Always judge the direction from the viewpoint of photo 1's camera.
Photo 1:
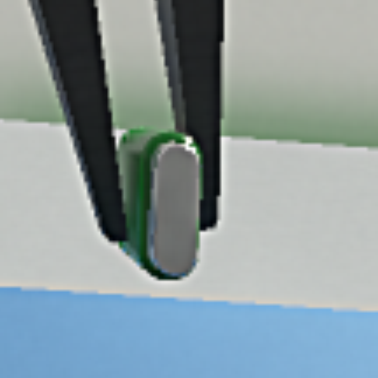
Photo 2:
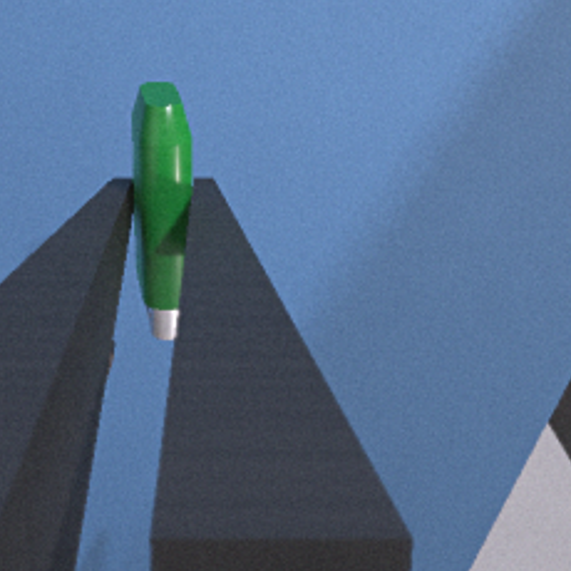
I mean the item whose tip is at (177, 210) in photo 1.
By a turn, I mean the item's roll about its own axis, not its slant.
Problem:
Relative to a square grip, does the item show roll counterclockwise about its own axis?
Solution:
No
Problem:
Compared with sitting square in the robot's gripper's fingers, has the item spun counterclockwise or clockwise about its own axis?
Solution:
Clockwise
